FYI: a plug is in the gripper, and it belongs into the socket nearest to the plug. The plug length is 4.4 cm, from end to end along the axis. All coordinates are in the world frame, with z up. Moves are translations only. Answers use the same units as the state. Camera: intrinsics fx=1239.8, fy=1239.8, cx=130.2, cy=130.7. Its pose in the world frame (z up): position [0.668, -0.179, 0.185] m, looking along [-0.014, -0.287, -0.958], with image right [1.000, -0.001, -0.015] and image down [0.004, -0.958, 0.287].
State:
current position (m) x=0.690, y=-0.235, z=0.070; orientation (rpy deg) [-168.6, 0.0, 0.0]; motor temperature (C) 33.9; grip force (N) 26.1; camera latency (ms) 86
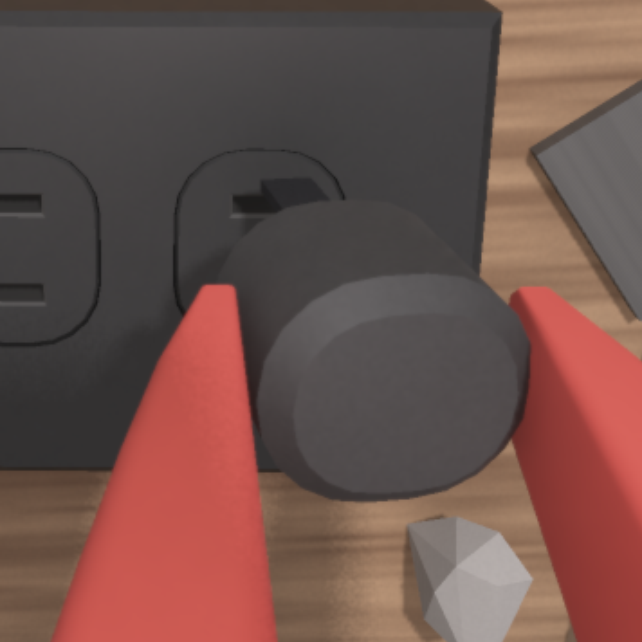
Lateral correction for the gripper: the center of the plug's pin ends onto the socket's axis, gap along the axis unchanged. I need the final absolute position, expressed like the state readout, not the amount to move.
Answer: x=0.688, y=-0.241, z=0.070
